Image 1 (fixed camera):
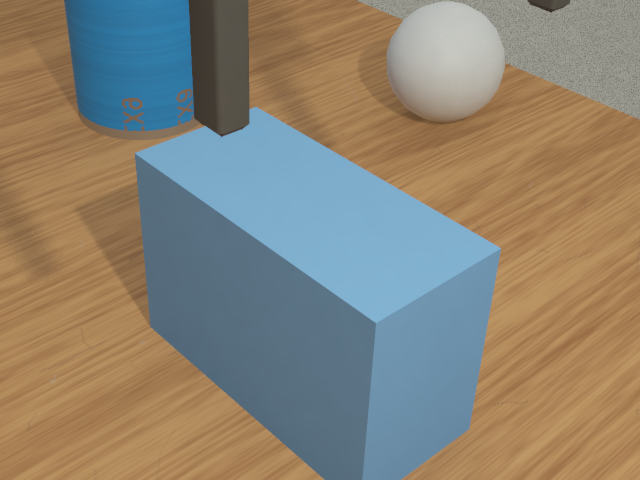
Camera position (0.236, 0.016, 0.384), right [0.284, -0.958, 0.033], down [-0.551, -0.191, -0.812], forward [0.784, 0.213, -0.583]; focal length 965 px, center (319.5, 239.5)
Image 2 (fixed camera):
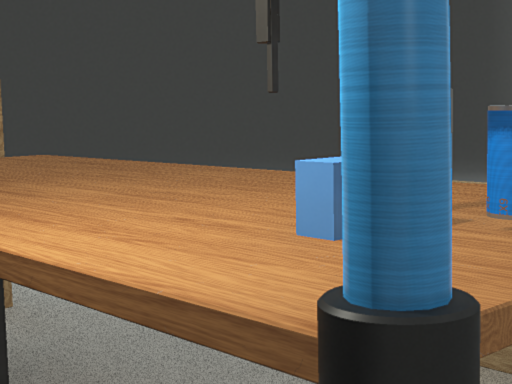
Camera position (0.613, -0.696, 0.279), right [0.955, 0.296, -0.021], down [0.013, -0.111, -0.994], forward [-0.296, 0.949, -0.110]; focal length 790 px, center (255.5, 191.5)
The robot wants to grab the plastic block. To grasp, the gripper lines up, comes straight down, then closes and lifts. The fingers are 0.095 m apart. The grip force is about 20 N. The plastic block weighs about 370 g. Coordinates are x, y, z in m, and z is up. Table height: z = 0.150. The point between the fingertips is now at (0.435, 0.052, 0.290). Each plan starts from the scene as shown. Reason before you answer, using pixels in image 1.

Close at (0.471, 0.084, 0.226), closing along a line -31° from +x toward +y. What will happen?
Open fingertips: (179, 251) and (415, 141)
Their height above the table: 0.076 m
Way in: clear.
Between the pads: nothing. They close 0.002 m short of it.
Answer: The fingers miss it, and close on air.

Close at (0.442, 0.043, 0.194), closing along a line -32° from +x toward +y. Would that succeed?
Open fingertips: (284, 440) and (516, 296)
Their height above the table: 0.044 m
Way in: clear.
The fingers overlap it by 0.030 m from their tips.
Width at the pads: 0.049 m
Once gripped, the pads press on it head-on.
Weight: about 370 g
Center of mass: (303, 292), 0.052 m horizontally from the middle of where it's gripped
The pads can hold that.
Answer: Yes.

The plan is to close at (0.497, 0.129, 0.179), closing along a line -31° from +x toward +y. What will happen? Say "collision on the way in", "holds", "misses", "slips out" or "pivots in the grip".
Open fingertips: (94, 293) and (306, 194)
Their height above the table: 0.029 m
Way in: clear.
The fingers overlap it by 0.044 m from their tips.
Width at the pads: 0.049 m
Once gripped, the pads press on it head-on.
Weight: about 370 g
Center of mass: (303, 292), 0.053 m horizontally from the middle of where it's gripped
The pads can hold that.
Answer: holds
